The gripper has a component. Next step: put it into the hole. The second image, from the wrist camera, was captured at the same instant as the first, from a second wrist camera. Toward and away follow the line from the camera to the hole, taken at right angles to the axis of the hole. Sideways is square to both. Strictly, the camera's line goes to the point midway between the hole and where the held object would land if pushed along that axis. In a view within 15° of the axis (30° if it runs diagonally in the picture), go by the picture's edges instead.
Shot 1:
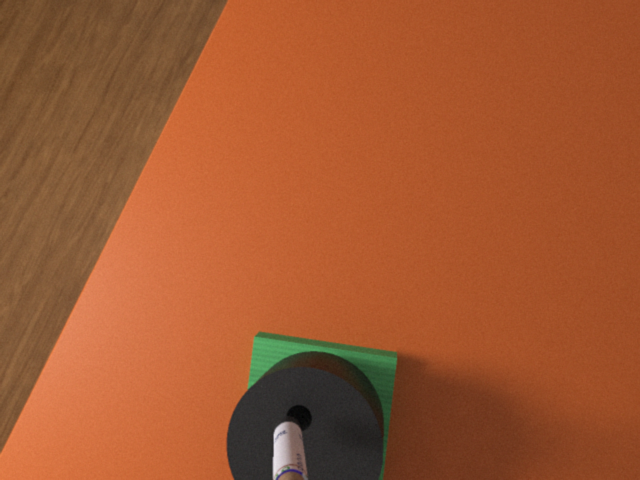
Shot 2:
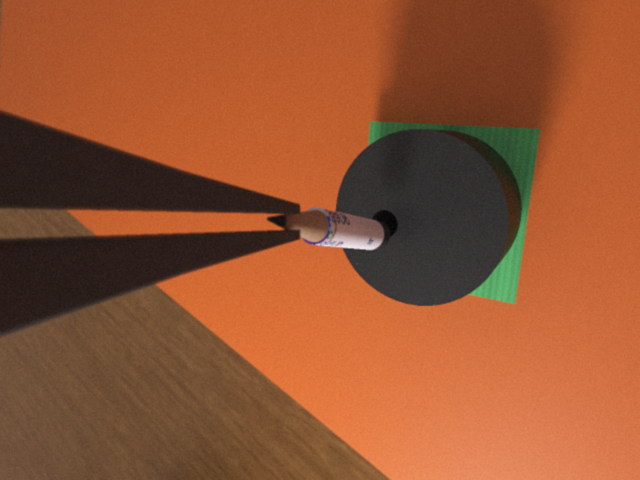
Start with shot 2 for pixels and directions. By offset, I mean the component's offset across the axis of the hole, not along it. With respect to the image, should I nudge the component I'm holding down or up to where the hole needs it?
up
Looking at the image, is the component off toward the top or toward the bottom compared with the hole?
It's off toward the bottom of the image.
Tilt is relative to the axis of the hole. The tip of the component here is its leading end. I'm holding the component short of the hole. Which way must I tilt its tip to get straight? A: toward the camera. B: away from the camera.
A
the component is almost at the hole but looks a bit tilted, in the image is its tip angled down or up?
its tip is angled down.
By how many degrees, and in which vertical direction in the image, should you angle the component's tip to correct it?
12.2° up
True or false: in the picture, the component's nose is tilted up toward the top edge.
False
